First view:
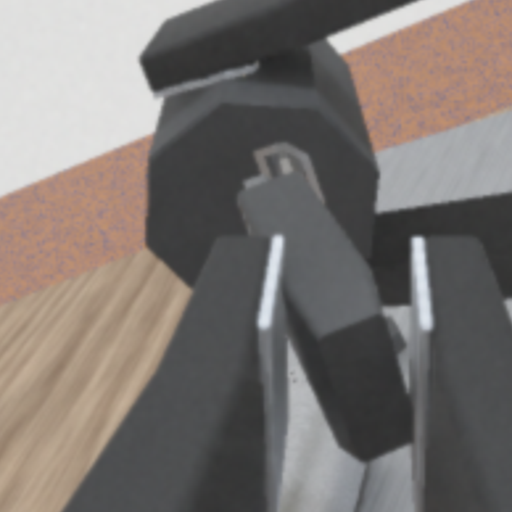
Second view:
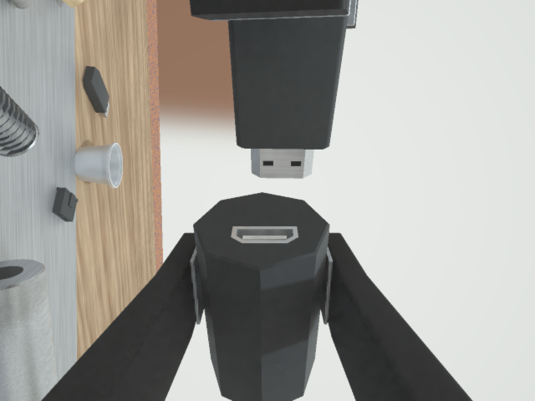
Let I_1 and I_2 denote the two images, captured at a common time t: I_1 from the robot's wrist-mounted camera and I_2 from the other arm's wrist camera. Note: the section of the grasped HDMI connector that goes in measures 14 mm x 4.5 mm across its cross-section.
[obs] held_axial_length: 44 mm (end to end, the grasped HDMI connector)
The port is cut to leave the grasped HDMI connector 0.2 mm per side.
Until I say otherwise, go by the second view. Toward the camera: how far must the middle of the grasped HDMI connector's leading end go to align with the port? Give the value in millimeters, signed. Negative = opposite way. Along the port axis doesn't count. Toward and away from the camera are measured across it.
2.2
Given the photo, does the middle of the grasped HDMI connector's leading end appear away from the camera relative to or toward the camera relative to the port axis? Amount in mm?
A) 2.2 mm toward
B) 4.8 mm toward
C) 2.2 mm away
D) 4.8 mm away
C
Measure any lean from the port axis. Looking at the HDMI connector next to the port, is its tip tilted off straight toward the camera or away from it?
Its tip is tilted off away from the camera.
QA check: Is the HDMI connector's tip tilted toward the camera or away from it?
The tip is tilted 11° away from the camera.
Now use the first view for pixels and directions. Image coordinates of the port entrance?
(295, 194)
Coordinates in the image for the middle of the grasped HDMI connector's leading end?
(275, 221)
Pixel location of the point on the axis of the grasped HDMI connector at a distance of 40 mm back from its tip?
(359, 369)
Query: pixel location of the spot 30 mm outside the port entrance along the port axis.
(303, 293)
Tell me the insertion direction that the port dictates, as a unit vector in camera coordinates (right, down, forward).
[-0.09, -0.38, 0.92]
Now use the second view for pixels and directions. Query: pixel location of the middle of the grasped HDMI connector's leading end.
(281, 173)
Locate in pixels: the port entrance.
(264, 234)
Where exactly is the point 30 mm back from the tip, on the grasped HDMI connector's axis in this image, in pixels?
(286, 33)
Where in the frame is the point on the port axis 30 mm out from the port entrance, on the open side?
(264, 116)
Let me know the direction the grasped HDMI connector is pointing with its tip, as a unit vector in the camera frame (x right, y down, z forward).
[0.00, 0.76, 0.65]
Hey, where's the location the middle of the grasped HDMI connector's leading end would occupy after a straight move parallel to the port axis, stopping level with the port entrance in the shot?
(280, 230)
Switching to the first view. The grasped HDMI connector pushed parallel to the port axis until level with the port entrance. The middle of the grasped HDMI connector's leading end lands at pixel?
(273, 175)
